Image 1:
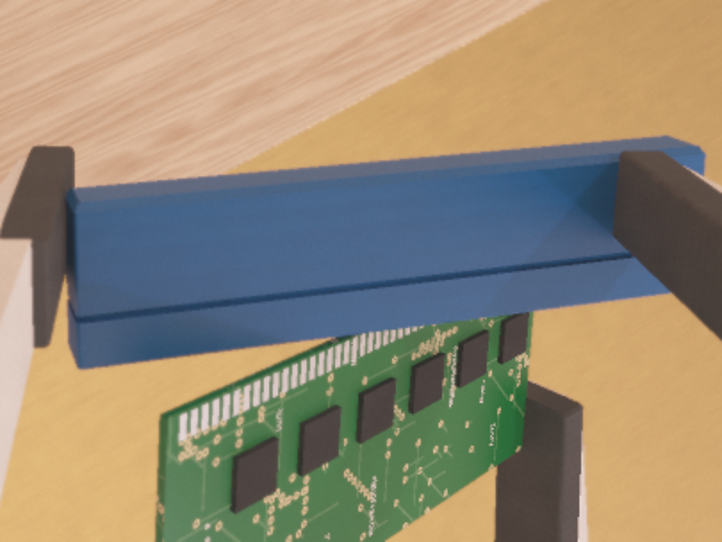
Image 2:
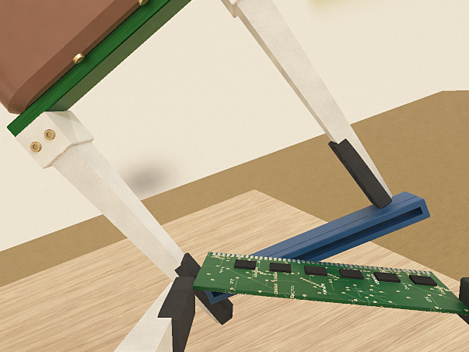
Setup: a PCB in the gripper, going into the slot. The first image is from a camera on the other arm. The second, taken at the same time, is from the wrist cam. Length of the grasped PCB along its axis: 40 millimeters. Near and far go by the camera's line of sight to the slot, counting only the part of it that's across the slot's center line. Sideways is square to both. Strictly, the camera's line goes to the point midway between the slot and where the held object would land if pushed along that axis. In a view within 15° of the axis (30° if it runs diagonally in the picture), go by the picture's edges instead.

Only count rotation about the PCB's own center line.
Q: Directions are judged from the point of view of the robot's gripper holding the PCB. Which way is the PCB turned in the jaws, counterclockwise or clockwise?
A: clockwise
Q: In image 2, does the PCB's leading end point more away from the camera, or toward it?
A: away
